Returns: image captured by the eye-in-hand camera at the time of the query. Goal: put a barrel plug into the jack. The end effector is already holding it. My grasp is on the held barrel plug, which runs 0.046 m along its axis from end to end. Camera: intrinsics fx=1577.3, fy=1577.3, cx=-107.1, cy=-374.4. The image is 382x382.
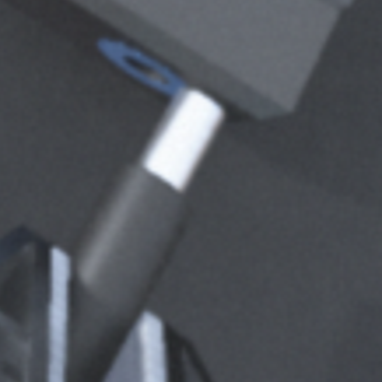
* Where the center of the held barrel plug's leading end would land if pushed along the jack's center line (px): [206, 94]
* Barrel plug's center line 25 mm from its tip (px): [87, 311]
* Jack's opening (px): [145, 69]
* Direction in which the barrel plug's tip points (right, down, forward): [0.55, -0.75, 0.38]
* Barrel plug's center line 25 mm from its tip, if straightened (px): [94, 316]
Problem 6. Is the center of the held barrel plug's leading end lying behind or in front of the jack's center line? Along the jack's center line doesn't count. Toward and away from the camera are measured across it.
In front
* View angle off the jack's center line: 78°
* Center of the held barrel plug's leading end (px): [205, 96]
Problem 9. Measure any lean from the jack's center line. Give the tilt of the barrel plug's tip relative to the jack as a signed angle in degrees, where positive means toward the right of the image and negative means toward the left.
+2°
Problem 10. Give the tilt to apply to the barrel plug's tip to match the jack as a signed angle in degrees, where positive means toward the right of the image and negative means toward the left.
-2°
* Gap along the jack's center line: 0.3 mm
